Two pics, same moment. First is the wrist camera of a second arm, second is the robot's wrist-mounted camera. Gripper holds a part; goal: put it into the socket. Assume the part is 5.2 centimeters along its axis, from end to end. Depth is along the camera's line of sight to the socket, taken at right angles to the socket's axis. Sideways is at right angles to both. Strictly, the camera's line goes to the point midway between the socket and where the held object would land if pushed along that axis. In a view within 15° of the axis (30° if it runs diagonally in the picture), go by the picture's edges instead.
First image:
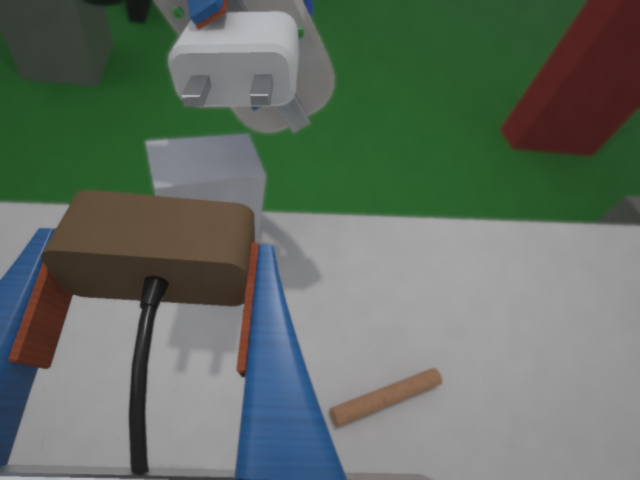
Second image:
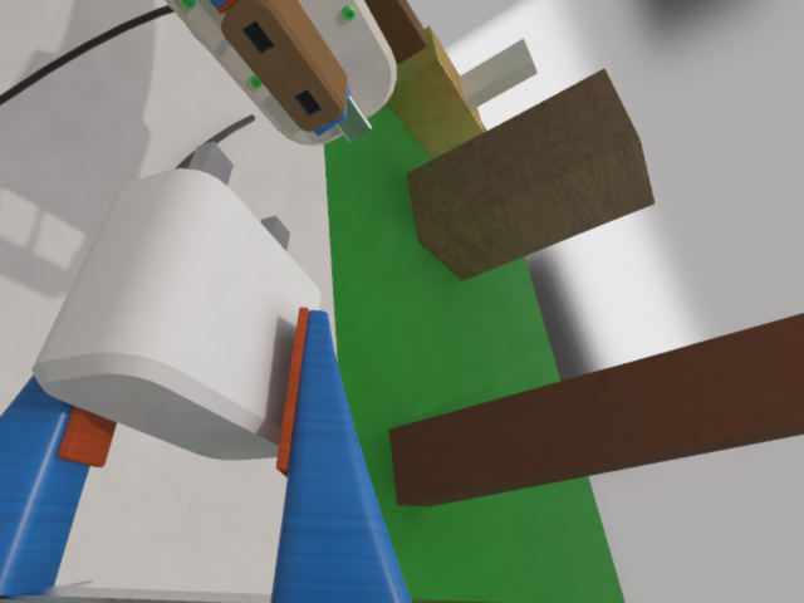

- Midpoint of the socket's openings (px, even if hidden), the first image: (176, 219)
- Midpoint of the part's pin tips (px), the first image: (225, 101)
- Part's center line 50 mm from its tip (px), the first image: (245, 42)
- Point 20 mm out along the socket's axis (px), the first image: (194, 165)
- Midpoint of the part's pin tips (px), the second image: (248, 192)
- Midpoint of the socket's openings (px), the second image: (284, 72)
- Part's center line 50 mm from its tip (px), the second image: (187, 414)
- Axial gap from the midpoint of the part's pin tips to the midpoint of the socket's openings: 52.2 mm
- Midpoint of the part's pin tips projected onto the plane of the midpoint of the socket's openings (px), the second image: (277, 61)
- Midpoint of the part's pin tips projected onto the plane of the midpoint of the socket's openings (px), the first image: (191, 219)
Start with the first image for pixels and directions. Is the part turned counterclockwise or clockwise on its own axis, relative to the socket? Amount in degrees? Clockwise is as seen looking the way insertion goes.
Clockwise, 8 deg
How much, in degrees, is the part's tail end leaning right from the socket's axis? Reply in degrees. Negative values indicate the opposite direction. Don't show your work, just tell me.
+1
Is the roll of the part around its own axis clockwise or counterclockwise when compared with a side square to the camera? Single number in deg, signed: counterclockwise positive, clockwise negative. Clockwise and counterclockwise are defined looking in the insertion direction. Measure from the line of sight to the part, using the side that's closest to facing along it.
-27
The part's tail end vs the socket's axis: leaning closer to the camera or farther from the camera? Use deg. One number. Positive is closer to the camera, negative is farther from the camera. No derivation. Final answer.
-4
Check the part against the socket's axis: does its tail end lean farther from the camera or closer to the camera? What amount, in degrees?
Farther, 4 deg
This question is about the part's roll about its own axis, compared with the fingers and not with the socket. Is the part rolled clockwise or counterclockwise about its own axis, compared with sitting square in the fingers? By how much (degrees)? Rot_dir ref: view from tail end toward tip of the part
Counterclockwise, 26 deg
